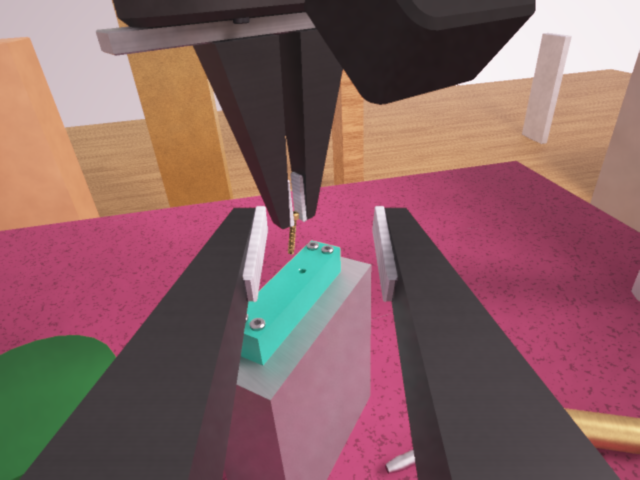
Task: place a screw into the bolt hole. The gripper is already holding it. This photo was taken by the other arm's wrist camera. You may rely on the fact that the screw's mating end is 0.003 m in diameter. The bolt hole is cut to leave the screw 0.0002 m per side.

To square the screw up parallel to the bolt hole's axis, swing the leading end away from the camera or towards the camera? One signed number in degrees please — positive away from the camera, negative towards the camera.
+6

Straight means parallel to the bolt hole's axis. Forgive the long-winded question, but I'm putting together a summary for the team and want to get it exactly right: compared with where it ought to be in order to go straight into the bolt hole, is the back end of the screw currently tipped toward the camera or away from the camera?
Away

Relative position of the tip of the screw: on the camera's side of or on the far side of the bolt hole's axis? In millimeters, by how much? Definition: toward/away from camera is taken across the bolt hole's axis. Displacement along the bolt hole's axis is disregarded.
Far side, 7.8 mm

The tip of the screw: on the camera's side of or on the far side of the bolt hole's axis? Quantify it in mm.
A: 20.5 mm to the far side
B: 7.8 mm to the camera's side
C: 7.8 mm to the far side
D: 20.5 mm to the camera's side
C

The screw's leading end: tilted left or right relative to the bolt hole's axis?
Left

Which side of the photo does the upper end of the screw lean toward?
The right.
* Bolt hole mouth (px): (301, 270)
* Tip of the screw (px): (290, 253)
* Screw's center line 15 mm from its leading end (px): (293, 222)
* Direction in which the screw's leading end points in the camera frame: [-0.10, 0.91, 0.41]
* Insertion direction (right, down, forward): [0.06, 0.85, 0.53]
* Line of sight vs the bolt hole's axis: 54°
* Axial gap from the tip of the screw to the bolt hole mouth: 5.1 mm
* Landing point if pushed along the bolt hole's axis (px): (291, 262)
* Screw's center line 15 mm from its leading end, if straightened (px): (287, 224)
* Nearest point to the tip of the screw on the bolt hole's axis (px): (301, 261)
